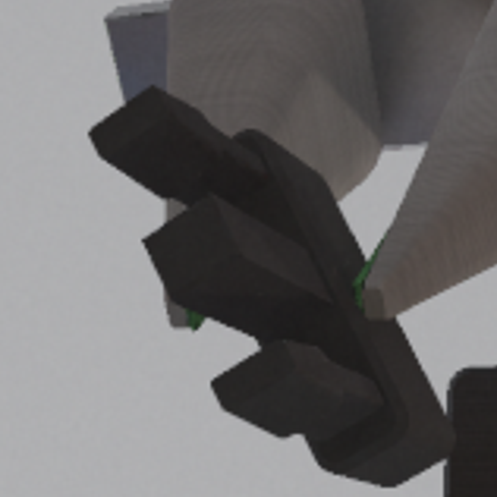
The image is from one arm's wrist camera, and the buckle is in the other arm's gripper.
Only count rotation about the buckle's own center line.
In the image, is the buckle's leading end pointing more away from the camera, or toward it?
toward
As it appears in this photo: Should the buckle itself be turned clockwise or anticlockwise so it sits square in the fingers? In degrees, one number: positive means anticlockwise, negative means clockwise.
-29.1
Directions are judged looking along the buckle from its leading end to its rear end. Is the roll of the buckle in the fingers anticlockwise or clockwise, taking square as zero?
anticlockwise
